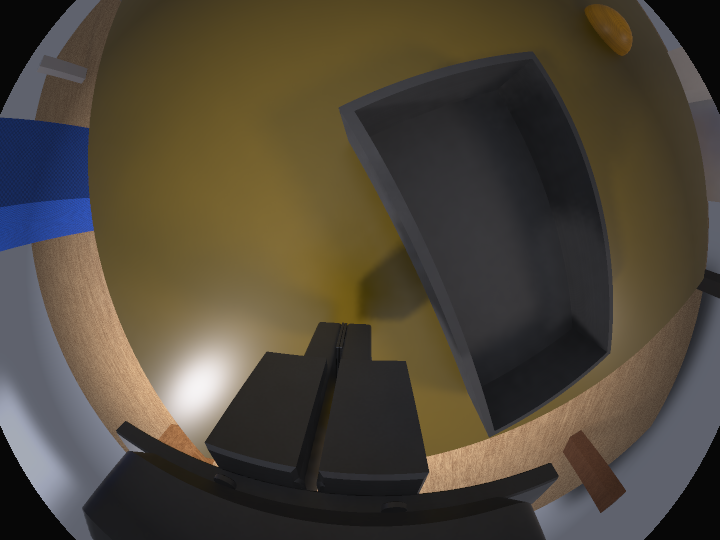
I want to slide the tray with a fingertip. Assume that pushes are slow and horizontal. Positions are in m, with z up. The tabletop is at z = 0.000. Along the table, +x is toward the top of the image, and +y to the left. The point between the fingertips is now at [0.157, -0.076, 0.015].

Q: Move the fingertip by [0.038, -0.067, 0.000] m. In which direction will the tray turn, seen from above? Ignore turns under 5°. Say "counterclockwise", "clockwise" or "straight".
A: straight

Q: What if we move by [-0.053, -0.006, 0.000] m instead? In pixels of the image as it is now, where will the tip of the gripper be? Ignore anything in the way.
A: [356, 415]

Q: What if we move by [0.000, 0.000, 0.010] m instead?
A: [342, 353]

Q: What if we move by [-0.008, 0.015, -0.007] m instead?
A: [319, 348]

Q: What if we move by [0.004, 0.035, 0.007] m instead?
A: [272, 338]

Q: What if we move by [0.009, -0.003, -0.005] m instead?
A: [351, 321]
